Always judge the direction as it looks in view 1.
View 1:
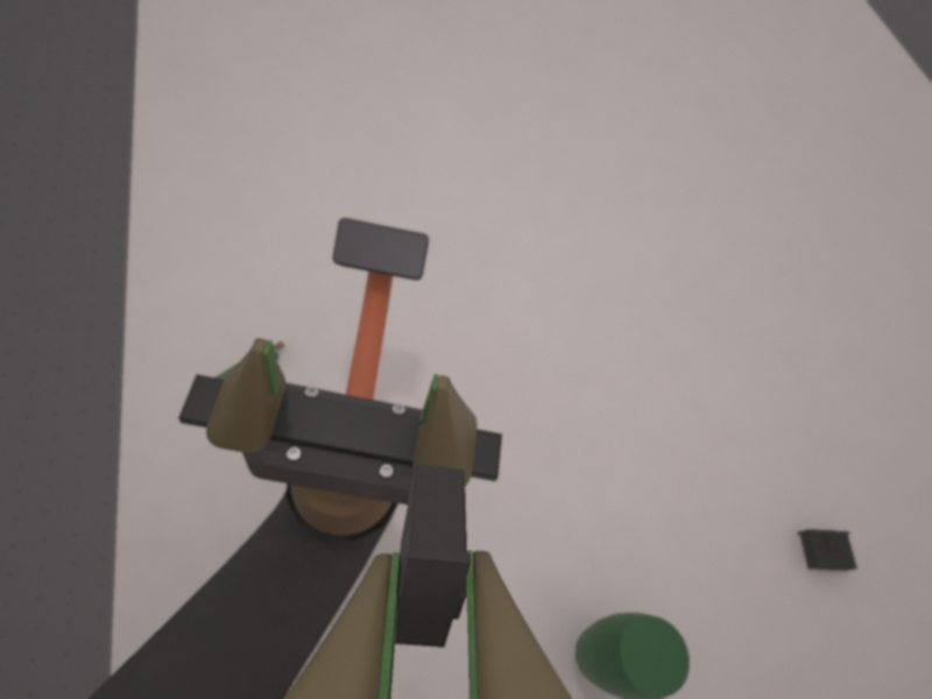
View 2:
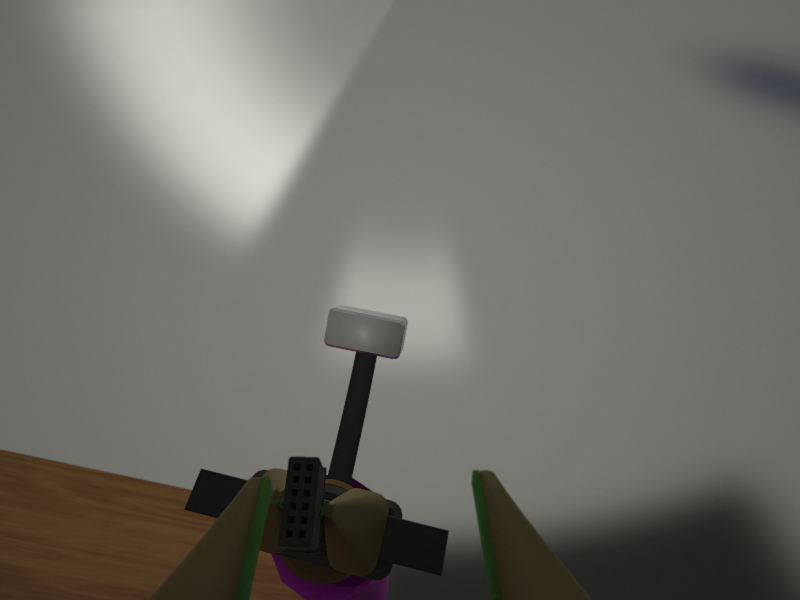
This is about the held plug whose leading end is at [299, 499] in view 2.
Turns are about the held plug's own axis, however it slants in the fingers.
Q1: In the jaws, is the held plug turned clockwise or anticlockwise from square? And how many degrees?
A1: 11° clockwise

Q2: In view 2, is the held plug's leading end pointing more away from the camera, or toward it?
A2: toward

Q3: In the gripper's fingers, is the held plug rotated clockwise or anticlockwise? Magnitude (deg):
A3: 11° clockwise
